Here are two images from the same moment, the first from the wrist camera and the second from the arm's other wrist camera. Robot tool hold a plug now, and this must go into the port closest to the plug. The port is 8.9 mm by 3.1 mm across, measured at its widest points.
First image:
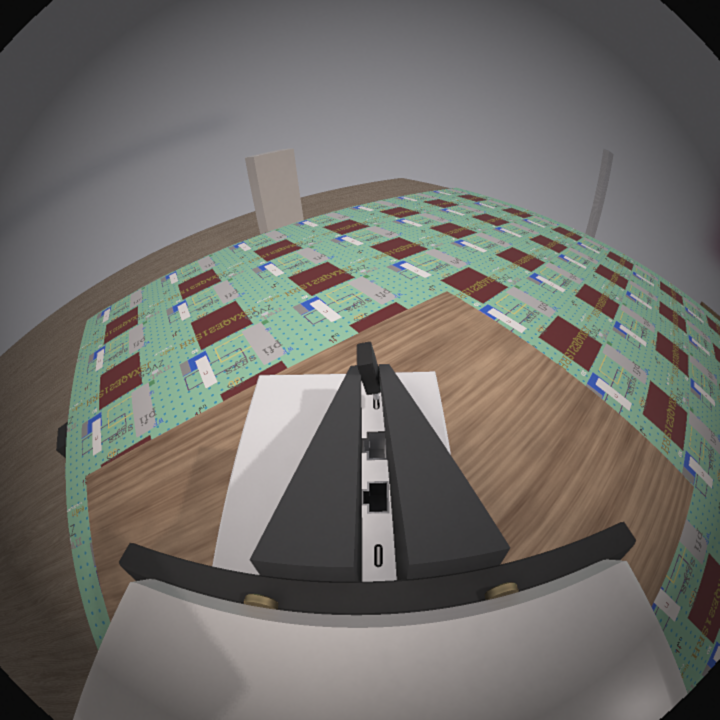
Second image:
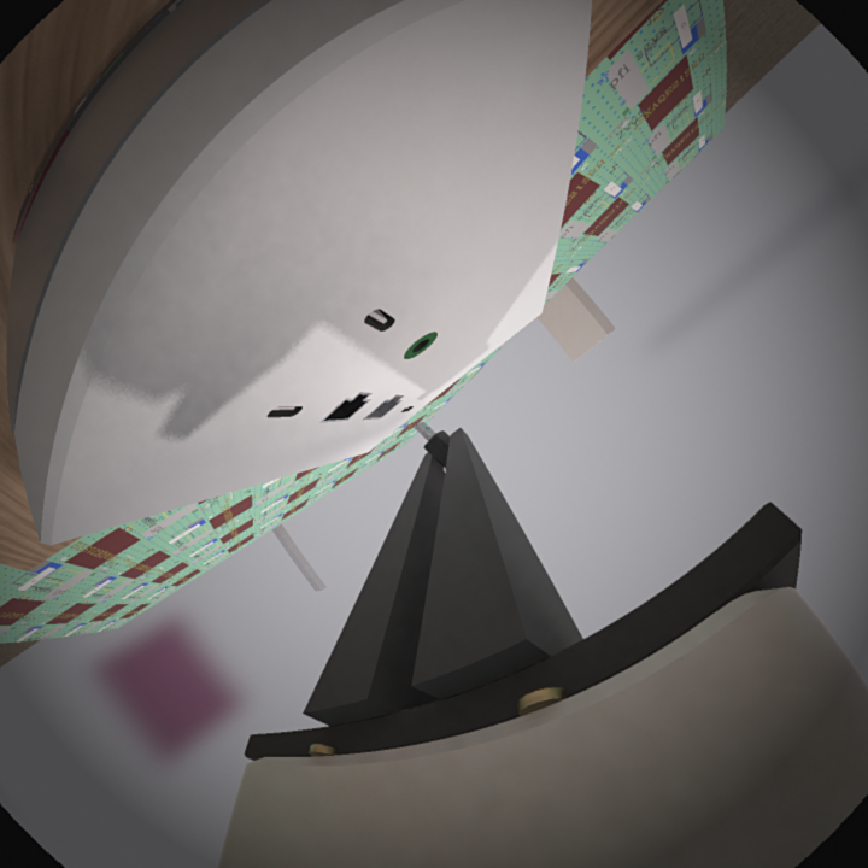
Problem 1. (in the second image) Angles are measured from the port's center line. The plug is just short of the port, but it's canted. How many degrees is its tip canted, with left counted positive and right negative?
+10.1°
